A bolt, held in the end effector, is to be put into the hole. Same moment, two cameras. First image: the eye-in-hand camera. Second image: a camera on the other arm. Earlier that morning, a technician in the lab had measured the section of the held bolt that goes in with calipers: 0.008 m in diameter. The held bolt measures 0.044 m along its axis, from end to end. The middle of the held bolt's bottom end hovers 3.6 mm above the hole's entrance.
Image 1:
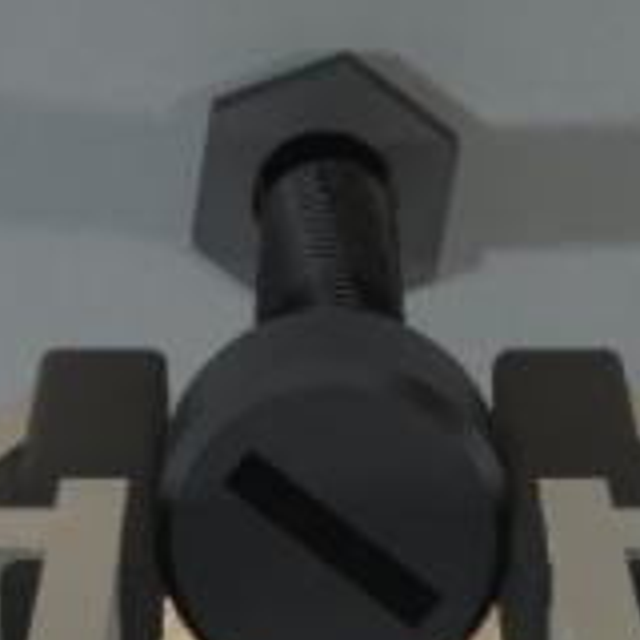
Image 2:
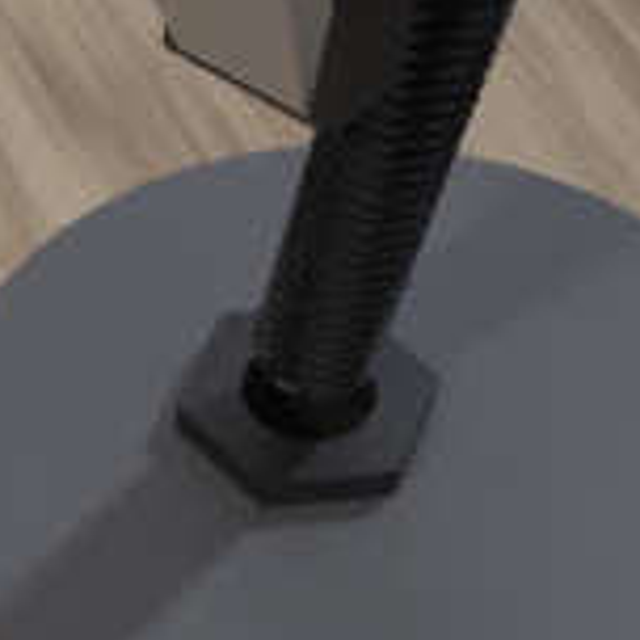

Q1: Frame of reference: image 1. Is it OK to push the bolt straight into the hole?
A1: Not yet. Swing the bolt's tail end 6.8° farther from the camera, pivoting on its tip. Then slide it straight in.
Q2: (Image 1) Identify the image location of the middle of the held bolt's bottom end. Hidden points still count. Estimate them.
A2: (328, 223)
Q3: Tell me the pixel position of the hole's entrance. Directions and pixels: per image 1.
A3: (324, 198)
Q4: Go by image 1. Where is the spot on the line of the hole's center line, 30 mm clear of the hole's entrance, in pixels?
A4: (328, 447)
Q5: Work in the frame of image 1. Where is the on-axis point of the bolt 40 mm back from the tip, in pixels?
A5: (332, 499)
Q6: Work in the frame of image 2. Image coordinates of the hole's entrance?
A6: (308, 389)
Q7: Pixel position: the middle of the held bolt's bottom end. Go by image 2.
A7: (313, 352)
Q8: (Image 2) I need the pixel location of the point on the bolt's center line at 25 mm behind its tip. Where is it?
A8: (415, 53)
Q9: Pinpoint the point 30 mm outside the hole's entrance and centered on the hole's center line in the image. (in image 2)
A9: (375, 2)
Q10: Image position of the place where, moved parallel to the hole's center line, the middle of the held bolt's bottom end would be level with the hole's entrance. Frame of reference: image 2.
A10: (306, 391)
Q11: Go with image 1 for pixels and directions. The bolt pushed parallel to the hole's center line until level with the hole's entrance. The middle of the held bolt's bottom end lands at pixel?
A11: (328, 198)
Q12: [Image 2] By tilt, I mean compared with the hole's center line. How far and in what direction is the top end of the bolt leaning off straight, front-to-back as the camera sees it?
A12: 3.5° toward the camera
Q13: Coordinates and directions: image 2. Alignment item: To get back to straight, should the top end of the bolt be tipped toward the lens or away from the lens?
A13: The top end should be tipped 3.5° away from the lens.
